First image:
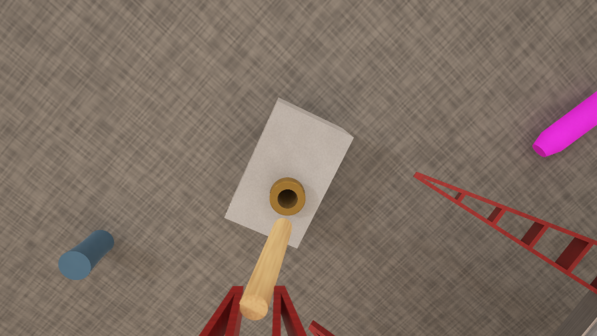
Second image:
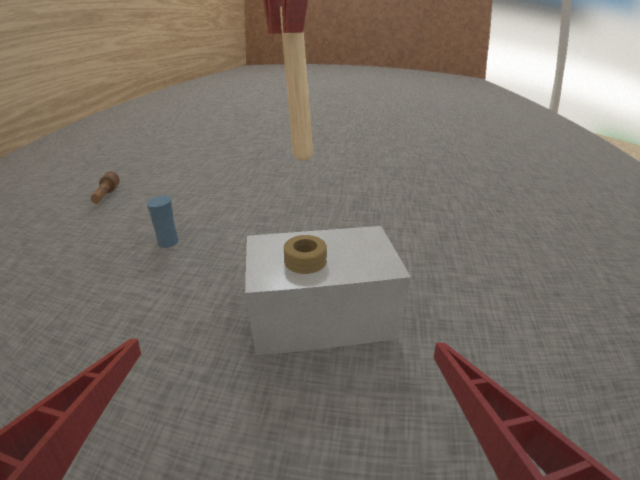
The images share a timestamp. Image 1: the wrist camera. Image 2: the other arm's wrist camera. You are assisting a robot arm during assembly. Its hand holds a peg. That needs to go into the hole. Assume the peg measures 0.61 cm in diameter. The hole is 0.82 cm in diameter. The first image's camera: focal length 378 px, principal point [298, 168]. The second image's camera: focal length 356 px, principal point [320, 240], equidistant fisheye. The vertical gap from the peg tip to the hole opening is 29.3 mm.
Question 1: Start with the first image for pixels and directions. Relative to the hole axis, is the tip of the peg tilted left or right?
right
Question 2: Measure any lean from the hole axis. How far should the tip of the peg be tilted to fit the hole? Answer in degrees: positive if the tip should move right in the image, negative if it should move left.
-8°
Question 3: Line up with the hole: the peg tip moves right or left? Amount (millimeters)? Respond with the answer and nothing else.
1.6 mm right
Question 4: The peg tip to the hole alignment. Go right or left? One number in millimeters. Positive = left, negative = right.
-1.6
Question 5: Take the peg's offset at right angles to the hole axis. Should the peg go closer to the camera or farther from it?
Farther
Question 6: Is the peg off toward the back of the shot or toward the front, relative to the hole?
Toward the front
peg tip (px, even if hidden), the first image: [284, 224]
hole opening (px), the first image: [287, 199]
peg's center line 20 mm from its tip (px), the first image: [274, 250]
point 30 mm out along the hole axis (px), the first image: [288, 227]
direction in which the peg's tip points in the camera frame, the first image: [0.10, -0.23, 0.97]
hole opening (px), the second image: [305, 245]
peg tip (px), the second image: [303, 160]
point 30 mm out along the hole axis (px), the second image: [303, 160]
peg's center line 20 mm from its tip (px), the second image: [297, 94]
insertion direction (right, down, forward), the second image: [-0.01, 0.85, 0.53]
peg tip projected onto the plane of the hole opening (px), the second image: [305, 242]
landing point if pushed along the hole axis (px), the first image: [283, 196]
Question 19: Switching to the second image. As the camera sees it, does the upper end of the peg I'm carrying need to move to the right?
Yes
